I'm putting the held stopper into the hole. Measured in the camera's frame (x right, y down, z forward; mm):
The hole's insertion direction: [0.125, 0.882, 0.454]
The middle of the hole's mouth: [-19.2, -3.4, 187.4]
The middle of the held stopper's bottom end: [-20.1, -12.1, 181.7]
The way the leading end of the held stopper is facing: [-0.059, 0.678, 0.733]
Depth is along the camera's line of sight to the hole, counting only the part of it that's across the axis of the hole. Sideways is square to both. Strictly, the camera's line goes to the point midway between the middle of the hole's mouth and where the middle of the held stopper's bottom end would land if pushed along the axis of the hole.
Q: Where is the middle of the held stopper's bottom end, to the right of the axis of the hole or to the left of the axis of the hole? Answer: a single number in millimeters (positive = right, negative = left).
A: 0.2

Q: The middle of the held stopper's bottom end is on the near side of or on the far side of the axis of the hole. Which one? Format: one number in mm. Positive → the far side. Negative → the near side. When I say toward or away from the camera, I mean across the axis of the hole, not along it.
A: -1.2

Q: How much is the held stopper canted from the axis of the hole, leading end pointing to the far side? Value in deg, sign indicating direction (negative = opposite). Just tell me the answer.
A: 22

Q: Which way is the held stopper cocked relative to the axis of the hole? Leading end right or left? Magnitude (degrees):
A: 7 degrees left
